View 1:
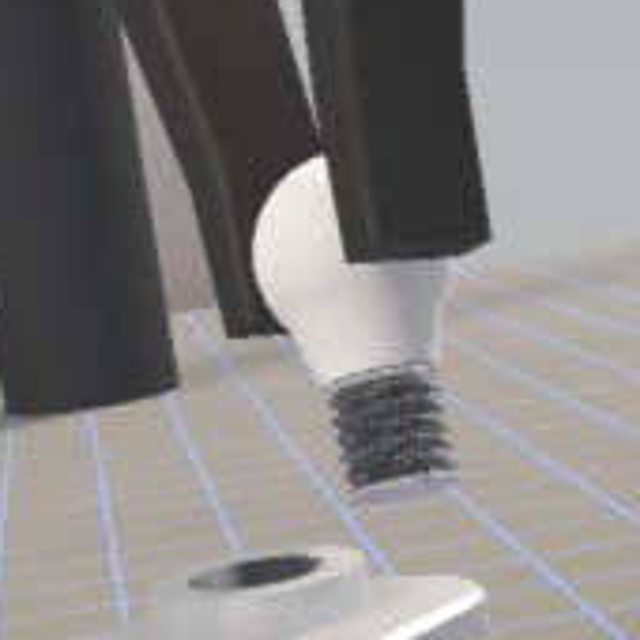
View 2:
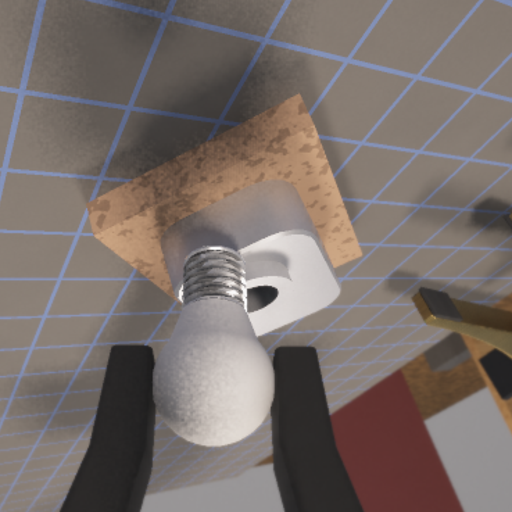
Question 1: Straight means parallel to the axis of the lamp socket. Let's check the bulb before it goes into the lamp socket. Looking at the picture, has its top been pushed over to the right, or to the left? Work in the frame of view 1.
Left
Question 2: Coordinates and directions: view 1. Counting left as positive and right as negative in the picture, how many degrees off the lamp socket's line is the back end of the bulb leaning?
3°
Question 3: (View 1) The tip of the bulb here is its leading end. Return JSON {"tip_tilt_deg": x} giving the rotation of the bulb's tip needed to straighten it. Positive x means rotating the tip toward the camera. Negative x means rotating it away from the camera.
{"tip_tilt_deg": -17}
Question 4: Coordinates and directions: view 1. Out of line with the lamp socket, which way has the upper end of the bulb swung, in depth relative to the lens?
Away from the lens
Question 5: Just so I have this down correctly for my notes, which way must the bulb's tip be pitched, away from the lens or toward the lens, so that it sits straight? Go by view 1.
Away
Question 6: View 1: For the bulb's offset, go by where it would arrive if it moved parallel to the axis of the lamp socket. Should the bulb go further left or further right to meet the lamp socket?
left
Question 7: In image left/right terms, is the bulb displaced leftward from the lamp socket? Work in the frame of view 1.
No
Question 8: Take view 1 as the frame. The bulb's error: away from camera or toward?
Away from the camera.
